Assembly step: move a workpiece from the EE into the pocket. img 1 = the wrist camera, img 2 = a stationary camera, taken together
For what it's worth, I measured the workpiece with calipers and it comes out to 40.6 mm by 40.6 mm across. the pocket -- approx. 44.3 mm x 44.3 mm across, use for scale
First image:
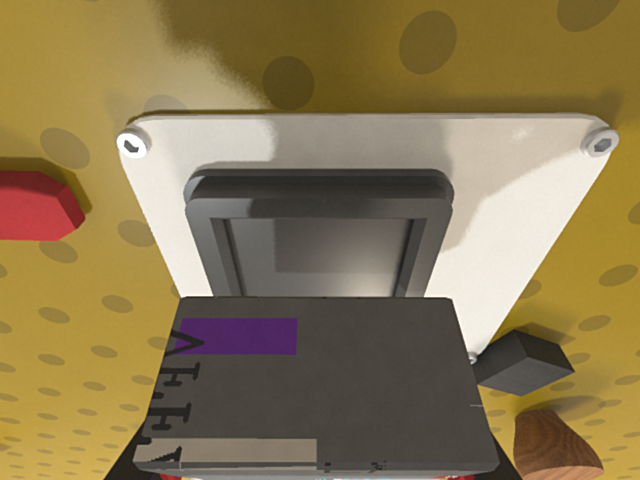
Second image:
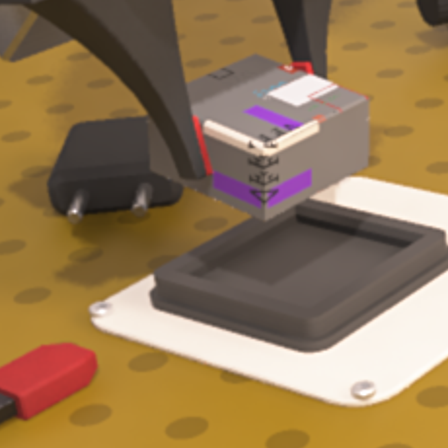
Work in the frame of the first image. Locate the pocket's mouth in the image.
(318, 287)
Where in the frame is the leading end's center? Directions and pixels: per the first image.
(315, 344)
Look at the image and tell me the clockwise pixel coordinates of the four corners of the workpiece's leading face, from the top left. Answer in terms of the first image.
(187, 296), (445, 296), (395, 373), (234, 373)
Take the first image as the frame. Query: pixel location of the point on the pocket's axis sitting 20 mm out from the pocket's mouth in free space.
(317, 357)
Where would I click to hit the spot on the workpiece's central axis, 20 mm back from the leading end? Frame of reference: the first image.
(315, 467)
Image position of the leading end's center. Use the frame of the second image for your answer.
(260, 170)
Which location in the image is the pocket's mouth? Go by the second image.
(301, 252)
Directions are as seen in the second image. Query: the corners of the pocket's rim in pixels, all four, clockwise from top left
(184, 269), (294, 207), (416, 236), (308, 303)
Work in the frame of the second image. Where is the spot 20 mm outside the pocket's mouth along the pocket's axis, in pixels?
(291, 184)
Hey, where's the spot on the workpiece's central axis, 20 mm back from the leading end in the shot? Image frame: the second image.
(259, 102)
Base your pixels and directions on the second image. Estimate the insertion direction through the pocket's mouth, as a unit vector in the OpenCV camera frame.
[0.07, 0.89, 0.45]
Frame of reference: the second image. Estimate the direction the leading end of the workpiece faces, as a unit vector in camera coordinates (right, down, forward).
[-0.07, 0.85, 0.53]
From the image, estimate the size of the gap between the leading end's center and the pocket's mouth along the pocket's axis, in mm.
22.5 mm
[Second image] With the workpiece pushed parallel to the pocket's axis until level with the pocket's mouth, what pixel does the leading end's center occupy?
(272, 246)
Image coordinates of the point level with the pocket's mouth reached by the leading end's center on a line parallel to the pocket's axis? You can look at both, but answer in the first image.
(316, 261)
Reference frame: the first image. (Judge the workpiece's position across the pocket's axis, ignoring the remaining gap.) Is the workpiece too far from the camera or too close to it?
Too close to the camera, by 10.1 mm.
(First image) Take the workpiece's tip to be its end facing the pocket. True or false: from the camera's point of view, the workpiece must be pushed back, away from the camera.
True
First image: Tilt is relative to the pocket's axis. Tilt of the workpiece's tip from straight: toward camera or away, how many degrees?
Toward, 9°
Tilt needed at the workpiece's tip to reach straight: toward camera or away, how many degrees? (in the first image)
Away, 9°
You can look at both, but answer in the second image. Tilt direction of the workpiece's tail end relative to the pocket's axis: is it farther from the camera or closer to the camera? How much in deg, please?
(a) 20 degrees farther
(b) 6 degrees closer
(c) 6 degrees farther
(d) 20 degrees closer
b
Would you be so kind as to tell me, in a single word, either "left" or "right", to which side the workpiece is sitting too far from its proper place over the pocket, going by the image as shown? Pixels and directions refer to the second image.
left
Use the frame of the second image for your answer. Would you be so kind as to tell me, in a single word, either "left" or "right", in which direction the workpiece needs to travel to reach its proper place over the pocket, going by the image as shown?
right
